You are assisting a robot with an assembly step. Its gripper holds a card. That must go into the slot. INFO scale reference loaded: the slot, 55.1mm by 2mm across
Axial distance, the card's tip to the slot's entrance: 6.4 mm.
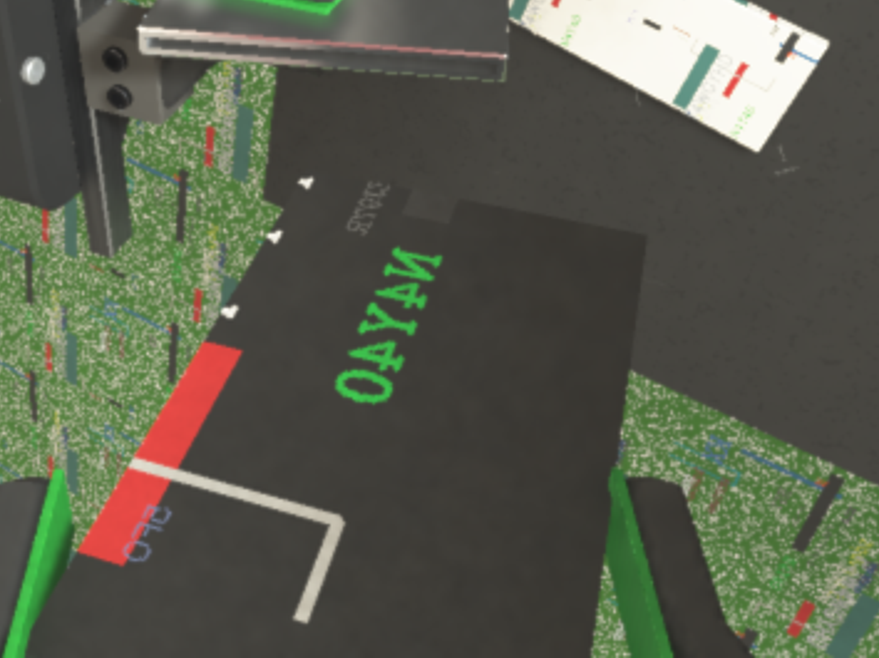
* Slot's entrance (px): [317, 55]
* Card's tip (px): [470, 202]
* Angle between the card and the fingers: 18°
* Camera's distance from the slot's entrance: 17.0 cm
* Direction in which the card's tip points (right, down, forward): [0.31, -0.48, 0.82]
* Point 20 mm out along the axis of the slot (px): [294, 126]
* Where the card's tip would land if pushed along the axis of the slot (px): [472, 178]
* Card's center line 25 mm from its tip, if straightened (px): [461, 312]

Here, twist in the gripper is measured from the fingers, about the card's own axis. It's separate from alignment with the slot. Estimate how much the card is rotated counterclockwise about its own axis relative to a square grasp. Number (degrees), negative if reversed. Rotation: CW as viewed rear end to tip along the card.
0

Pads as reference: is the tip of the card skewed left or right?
Right

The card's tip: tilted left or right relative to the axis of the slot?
Right

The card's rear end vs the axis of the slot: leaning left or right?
Left

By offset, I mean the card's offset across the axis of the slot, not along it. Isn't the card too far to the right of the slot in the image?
Yes

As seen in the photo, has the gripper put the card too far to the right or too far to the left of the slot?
It has put it too far to the right.

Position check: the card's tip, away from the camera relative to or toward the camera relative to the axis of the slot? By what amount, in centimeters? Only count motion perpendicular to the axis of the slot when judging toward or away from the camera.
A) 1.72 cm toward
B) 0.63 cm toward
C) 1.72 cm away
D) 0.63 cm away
C

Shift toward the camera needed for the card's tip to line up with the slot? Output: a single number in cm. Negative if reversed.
1.72

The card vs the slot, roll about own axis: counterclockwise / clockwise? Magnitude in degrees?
0°
